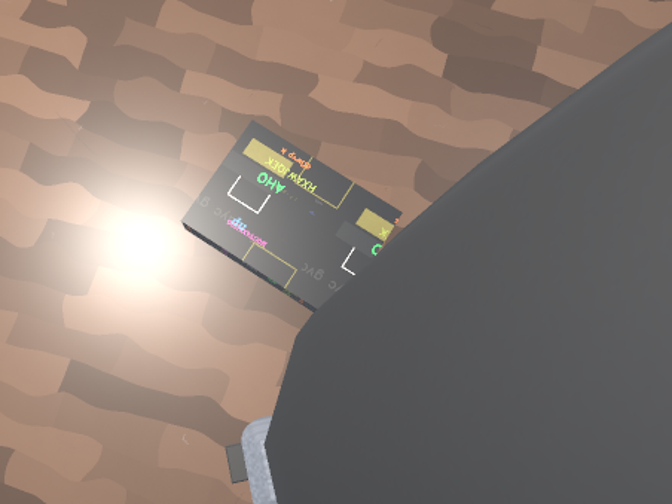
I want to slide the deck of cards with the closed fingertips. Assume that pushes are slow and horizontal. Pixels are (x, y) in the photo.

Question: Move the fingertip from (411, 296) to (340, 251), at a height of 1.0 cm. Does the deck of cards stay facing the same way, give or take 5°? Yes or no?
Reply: Yes
